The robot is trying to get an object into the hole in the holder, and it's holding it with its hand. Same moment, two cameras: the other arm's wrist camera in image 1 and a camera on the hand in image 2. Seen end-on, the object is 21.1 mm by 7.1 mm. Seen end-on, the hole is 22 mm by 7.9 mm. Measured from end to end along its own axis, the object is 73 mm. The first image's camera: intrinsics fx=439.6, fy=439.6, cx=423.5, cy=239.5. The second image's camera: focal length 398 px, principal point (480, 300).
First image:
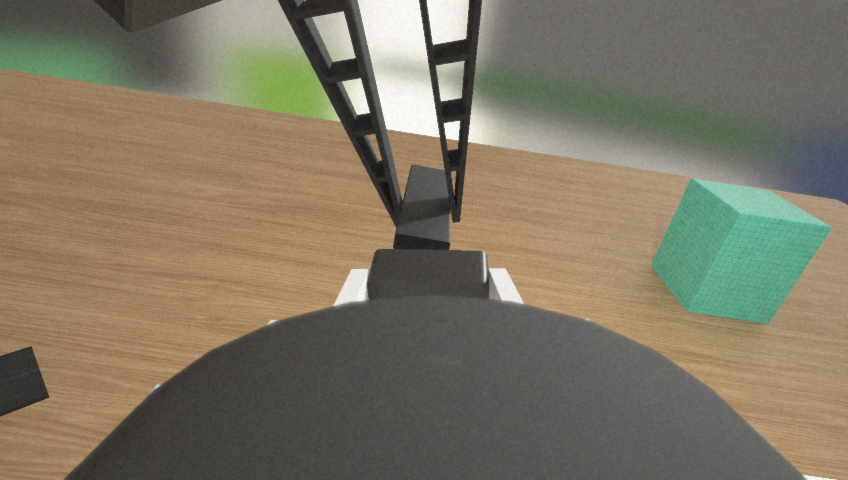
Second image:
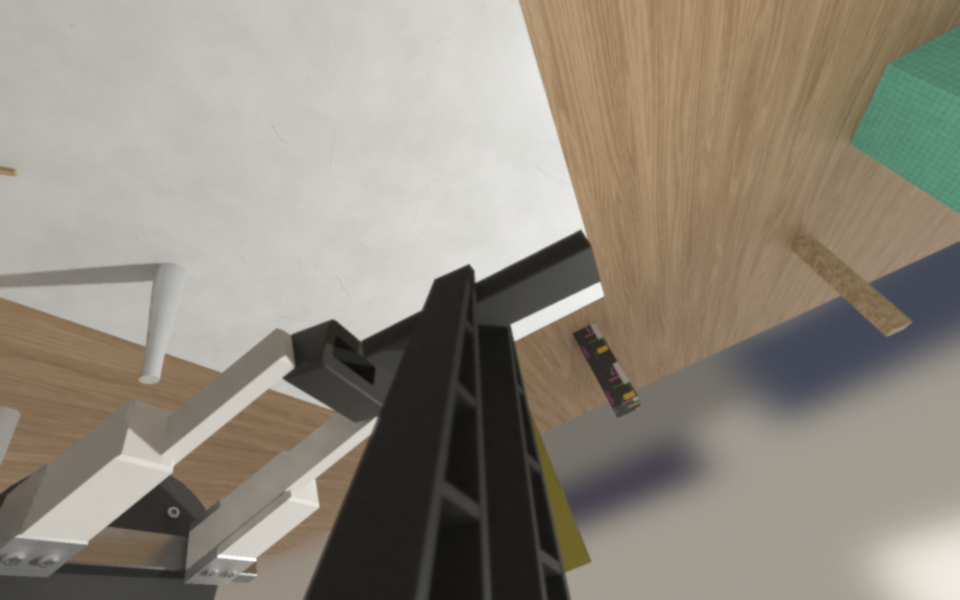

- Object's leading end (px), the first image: (421, 245)
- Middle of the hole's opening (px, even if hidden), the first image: (415, 266)
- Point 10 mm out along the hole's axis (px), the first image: (418, 248)
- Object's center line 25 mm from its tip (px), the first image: (425, 215)
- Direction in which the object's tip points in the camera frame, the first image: [-0.06, 0.50, -0.87]
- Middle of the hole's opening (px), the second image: (355, 361)
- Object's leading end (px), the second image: (382, 359)
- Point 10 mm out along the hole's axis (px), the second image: (381, 353)
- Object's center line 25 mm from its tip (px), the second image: (449, 326)
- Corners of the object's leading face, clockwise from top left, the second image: (361, 338), (398, 360), (401, 378), (363, 358)
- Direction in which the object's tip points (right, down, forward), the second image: [-0.88, 0.44, 0.17]
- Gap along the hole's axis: 9.8 mm
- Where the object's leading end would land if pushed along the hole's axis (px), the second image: (357, 367)
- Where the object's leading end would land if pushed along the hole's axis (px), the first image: (419, 263)

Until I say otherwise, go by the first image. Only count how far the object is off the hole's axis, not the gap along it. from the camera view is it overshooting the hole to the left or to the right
to the right

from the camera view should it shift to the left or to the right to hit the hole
to the left

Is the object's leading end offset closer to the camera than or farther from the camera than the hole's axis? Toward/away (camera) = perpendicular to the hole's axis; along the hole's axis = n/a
Closer

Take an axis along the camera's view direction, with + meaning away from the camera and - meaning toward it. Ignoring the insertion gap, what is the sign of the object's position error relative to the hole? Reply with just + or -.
-

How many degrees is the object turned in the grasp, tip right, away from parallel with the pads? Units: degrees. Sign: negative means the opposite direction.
-2

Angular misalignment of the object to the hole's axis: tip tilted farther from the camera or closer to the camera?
Closer

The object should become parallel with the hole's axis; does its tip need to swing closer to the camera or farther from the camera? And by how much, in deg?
9 deg farther

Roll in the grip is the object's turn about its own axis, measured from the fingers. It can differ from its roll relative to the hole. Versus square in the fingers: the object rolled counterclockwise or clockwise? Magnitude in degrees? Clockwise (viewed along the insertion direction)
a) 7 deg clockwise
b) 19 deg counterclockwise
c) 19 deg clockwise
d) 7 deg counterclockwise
b

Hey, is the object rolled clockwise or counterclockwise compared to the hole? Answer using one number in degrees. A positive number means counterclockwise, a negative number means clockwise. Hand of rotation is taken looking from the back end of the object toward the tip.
11

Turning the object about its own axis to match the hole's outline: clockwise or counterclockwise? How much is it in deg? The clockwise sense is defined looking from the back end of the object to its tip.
11 deg clockwise

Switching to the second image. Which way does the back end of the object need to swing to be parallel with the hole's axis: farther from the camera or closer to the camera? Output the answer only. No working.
Closer

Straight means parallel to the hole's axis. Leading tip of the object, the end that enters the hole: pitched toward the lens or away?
Toward the lens
